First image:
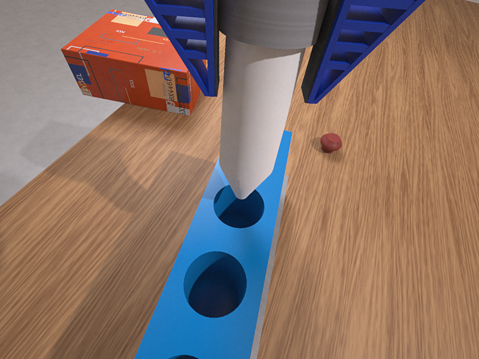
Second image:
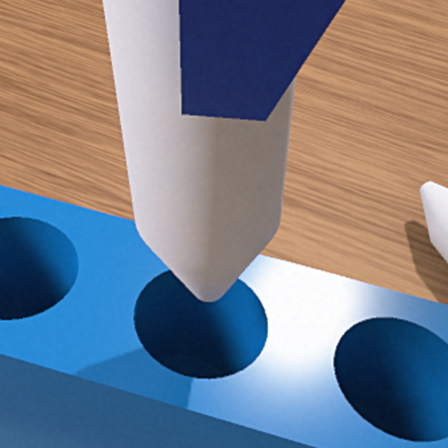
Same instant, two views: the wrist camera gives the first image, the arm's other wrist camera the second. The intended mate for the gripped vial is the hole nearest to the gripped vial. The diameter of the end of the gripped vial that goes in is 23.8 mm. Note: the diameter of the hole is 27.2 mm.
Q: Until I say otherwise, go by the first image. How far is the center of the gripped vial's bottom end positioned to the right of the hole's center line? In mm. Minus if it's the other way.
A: 0.1
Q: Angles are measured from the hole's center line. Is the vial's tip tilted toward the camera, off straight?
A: Yes.
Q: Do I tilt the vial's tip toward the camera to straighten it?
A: No.
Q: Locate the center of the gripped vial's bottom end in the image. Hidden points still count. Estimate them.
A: (241,194)
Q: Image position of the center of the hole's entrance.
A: (239,204)
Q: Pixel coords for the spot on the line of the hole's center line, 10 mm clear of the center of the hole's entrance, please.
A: (241,194)
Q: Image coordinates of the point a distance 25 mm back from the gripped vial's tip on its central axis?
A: (247,155)
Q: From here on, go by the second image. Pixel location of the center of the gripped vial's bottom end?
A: (208,288)
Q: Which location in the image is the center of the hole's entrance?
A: (201,318)
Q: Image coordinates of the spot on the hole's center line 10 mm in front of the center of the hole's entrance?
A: (208,288)
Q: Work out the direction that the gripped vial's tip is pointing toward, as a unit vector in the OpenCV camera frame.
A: [0.06, 0.64, 0.77]
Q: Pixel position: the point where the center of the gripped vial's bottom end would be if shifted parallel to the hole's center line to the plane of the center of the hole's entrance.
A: (201,318)
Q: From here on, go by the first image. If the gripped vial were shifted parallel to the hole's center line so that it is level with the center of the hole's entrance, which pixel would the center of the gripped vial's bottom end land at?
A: (239,204)
